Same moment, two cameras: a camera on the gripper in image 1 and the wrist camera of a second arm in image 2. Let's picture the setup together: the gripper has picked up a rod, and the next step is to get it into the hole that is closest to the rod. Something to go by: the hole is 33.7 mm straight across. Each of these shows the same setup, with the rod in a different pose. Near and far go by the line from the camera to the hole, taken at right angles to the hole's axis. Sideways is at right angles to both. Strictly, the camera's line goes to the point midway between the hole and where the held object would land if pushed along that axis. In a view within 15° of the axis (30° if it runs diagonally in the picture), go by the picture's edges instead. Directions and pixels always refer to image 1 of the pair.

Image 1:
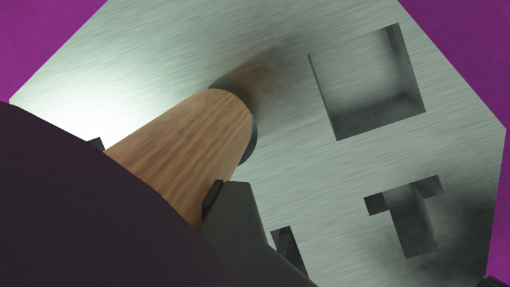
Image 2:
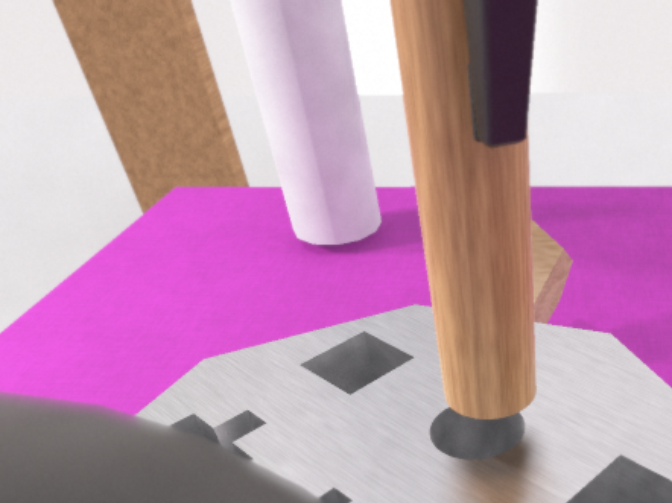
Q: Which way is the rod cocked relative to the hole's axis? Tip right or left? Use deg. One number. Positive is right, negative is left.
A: 0

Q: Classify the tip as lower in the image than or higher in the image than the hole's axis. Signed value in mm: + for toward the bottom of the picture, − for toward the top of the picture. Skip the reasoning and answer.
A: -6

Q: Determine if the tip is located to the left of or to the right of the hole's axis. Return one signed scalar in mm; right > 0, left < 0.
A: 0
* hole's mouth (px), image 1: [219, 133]

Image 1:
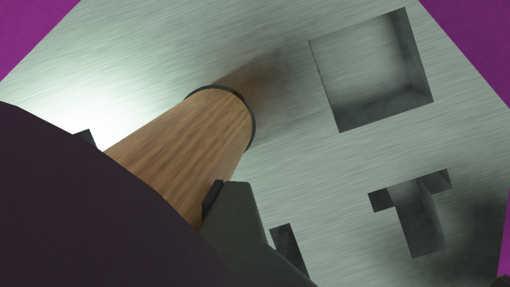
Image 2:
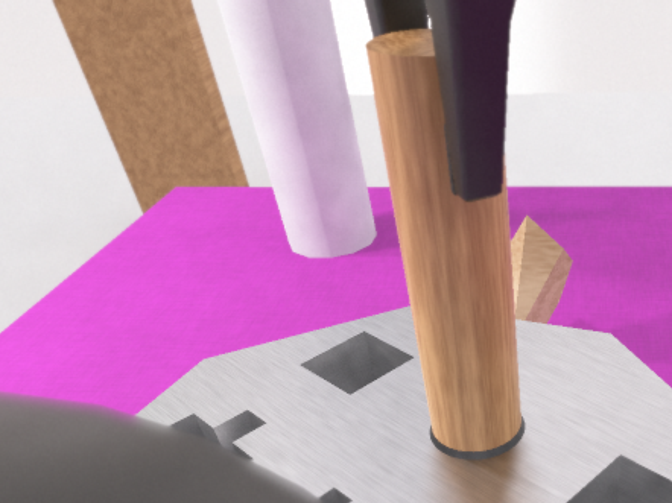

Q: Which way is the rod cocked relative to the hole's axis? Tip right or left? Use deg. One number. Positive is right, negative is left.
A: 0

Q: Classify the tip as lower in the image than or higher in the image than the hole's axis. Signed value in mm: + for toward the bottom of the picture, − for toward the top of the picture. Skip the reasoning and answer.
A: 0

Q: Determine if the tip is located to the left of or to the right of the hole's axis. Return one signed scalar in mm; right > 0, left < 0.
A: 0
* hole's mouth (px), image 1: [215, 125]

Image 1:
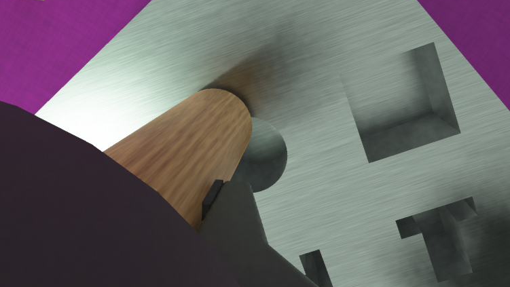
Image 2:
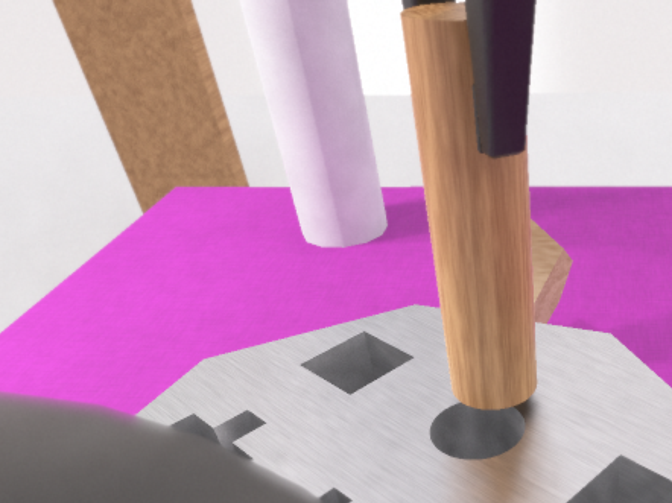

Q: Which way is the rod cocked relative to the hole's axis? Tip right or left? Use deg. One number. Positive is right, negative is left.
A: 1

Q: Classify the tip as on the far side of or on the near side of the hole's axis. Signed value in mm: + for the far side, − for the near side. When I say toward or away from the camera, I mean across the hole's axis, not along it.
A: -6

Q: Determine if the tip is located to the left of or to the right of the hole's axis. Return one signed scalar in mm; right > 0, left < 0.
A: -18
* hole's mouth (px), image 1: [247, 155]

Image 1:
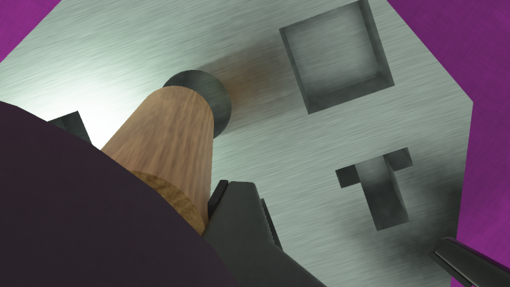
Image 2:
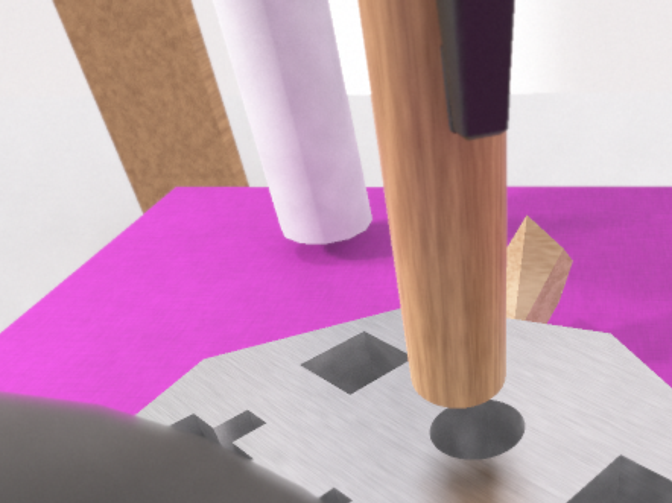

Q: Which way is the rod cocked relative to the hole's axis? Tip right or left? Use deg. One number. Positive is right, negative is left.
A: -10

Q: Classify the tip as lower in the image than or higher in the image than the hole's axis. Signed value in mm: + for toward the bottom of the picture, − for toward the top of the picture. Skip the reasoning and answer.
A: 3

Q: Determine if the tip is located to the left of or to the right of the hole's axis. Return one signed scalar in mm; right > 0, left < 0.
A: -3
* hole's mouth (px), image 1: [194, 107]

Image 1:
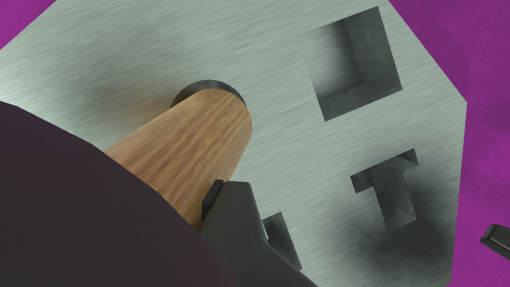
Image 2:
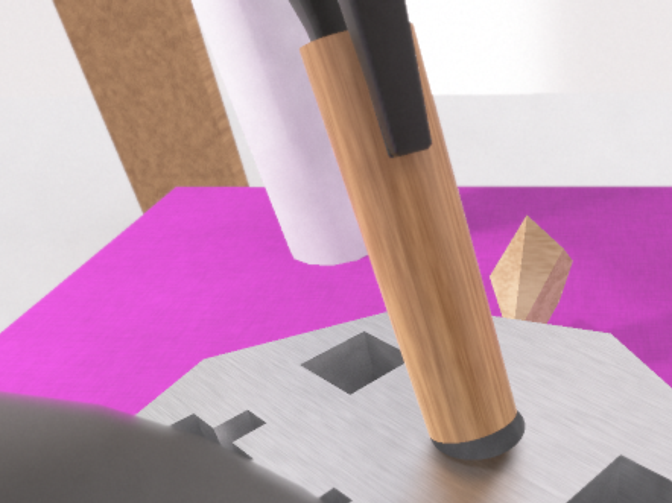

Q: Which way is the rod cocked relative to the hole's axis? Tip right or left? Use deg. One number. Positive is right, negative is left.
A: 18

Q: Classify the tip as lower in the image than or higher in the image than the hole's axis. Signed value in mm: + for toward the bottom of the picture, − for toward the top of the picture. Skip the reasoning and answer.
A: 2

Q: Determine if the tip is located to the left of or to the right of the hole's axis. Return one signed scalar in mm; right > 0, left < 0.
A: 1
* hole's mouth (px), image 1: [209, 119]

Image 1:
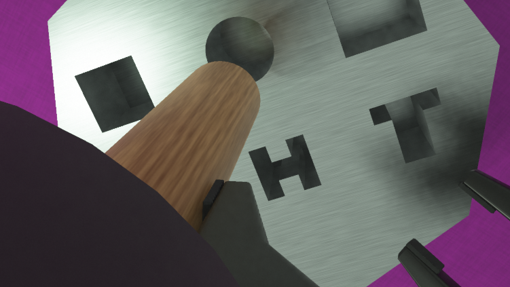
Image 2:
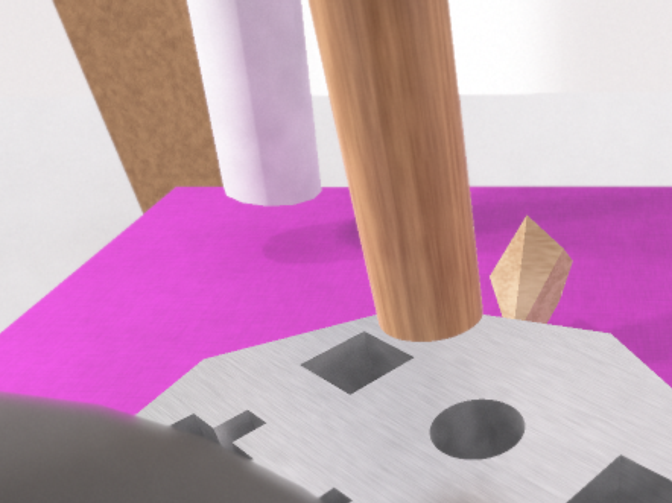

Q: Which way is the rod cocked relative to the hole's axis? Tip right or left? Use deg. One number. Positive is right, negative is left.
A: 2

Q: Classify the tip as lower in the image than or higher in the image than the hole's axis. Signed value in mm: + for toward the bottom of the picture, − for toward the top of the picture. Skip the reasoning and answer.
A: 10

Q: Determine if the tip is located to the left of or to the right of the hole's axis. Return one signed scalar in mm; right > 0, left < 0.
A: -1
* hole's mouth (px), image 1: [239, 51]
